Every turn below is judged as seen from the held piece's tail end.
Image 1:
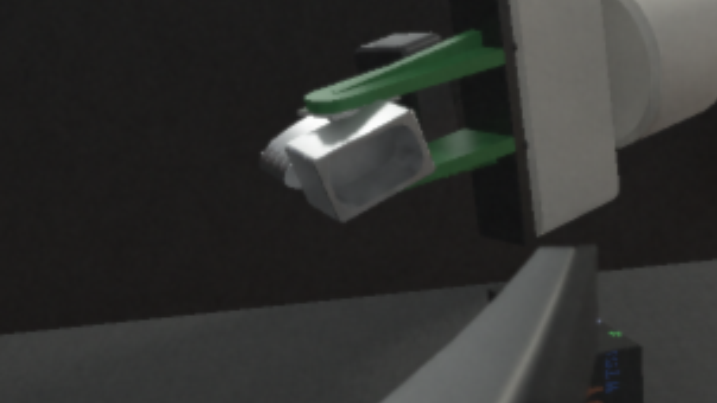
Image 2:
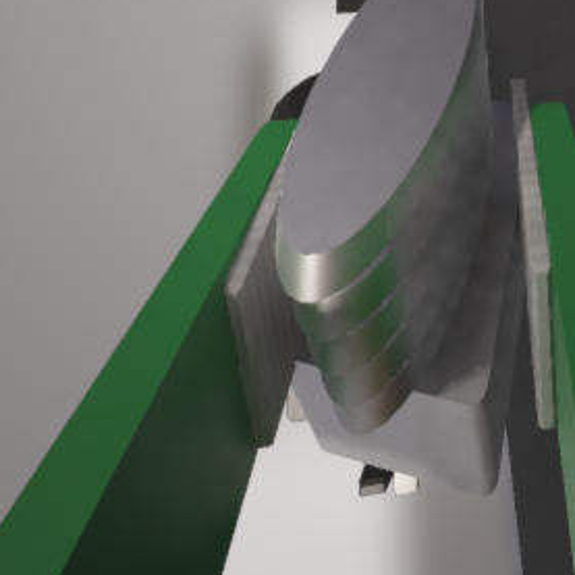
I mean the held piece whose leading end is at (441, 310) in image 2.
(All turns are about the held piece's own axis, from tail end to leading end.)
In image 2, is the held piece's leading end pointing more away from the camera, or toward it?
Away
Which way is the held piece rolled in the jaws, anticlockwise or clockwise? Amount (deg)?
14.1 degrees clockwise
